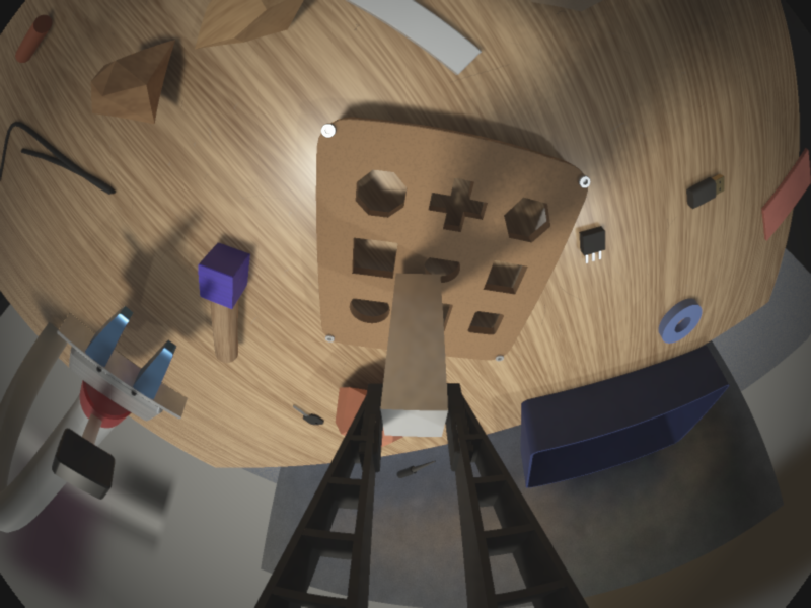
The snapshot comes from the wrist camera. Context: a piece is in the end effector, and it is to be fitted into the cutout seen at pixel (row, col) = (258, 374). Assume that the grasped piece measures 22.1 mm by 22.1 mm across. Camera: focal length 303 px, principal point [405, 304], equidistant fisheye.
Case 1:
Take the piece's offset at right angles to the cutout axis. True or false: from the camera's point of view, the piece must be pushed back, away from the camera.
False
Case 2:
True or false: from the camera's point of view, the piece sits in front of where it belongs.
False
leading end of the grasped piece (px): [417, 290]
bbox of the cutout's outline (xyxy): [351, 237, 398, 278]
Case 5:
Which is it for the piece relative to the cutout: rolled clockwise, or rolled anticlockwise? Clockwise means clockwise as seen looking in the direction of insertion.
anticlockwise
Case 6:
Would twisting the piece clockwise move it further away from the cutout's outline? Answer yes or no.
No
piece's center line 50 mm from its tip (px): [415, 369]
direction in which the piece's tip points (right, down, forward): [0.05, -0.67, 0.74]
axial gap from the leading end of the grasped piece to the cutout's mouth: 8.8 mm
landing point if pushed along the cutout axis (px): [417, 280]
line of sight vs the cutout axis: 34 degrees
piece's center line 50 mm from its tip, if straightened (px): [416, 369]
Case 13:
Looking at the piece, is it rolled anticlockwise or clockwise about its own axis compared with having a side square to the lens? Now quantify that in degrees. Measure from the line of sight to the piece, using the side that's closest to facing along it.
0 degrees
